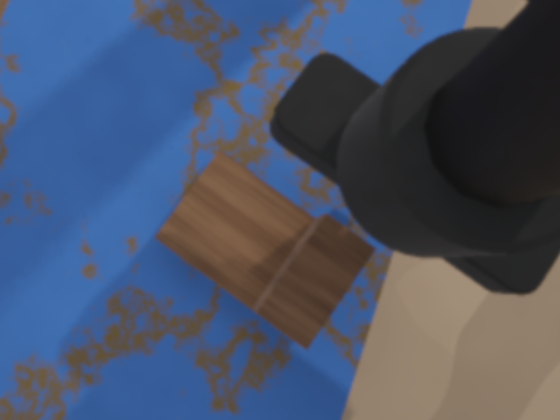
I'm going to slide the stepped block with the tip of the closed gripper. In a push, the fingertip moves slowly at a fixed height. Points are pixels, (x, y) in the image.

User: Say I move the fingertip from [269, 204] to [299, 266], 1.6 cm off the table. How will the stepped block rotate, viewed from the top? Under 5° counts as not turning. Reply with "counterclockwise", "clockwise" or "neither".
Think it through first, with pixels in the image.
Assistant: In the image, it goes mostly down.
The center of mass is at [282, 261].
The push's line passes right of the center of mass.
Pushing down, right of the center of mass, turns it clockwise.
Answer: clockwise
